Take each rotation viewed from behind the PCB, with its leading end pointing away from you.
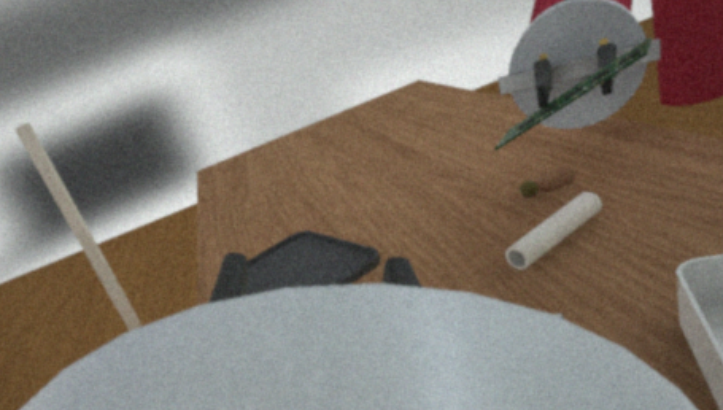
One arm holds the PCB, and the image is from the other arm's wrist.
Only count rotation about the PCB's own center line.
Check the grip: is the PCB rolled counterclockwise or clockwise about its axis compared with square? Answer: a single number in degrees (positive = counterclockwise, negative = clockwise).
-26

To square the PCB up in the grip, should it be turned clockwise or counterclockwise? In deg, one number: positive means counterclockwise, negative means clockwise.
26
